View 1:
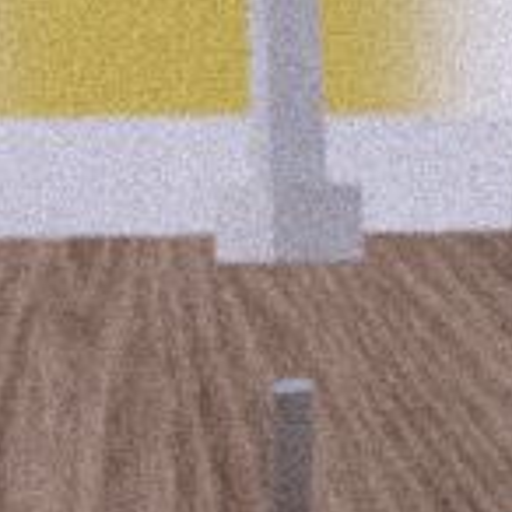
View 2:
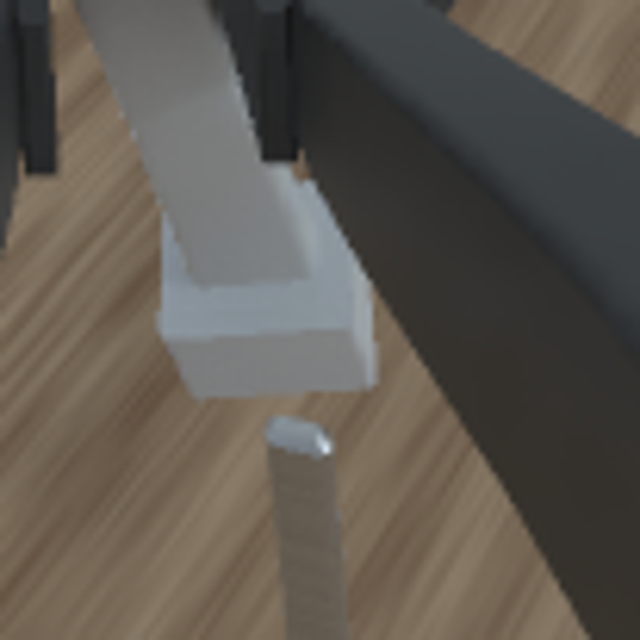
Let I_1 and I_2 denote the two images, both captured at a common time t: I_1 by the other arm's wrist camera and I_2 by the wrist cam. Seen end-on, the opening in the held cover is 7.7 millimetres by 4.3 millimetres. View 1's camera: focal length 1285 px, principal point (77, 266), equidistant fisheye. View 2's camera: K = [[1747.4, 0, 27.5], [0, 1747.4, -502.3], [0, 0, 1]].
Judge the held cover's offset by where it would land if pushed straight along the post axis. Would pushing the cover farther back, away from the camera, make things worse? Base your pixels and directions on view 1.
Yes
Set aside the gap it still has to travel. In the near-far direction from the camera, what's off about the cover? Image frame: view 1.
It's too far from the camera.
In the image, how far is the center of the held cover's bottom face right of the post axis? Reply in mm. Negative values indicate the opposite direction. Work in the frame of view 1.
-1.1
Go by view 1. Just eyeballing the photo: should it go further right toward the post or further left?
It should go further right.
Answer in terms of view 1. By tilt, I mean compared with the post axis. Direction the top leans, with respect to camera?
Away from the camera.
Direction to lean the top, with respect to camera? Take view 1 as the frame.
Toward the camera.
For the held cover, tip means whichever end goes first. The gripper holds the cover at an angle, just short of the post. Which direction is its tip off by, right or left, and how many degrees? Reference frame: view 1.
Right, 2 degrees
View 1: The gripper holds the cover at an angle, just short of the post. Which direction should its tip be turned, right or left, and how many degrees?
Left, 2 degrees
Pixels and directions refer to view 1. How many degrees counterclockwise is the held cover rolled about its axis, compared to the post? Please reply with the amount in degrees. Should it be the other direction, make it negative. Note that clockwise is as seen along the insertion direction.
15
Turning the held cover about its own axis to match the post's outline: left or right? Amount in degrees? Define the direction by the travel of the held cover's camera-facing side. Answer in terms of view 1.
15 degrees left
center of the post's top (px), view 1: (293, 381)
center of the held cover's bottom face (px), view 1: (289, 262)
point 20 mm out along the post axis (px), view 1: (297, 253)
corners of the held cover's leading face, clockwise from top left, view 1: (213, 263), (305, 261), (366, 261), (273, 263)
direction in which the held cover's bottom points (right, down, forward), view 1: [0.01, 1.00, 0.01]
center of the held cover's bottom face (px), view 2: (280, 320)
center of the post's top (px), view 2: (298, 428)
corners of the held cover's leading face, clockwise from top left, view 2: (190, 256), (367, 242), (378, 390), (189, 401)
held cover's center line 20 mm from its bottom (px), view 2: (233, 206)
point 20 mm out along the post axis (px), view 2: (284, 284)
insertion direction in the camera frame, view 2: [0.13, 0.91, 0.40]
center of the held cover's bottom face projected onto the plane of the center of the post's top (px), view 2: (293, 449)
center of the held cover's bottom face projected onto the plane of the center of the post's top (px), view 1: (286, 376)
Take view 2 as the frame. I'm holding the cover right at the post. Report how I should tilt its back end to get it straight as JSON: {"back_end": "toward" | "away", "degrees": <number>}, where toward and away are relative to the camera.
{"back_end": "away", "degrees": 13}
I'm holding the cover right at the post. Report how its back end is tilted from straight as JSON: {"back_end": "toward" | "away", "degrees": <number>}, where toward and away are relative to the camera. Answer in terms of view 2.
{"back_end": "toward", "degrees": 13}
